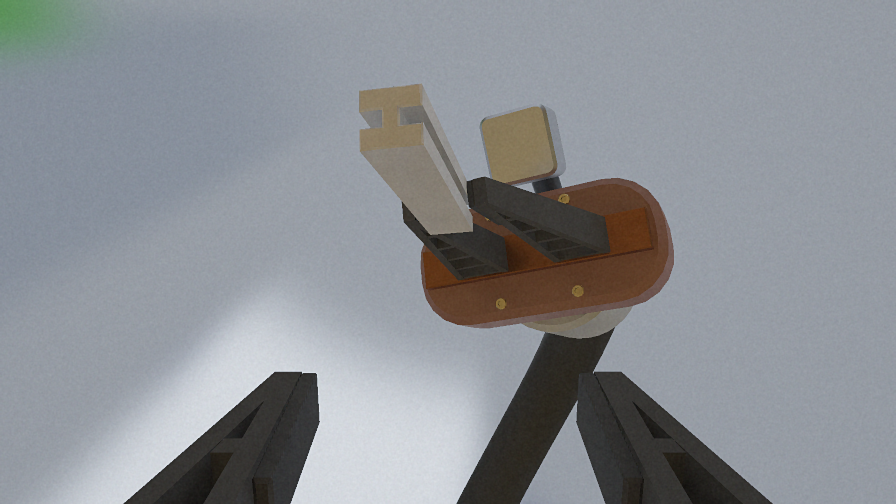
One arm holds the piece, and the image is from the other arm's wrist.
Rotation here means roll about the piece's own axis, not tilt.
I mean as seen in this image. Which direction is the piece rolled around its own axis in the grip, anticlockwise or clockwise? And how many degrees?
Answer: 4° clockwise
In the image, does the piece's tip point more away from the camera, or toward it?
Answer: Toward
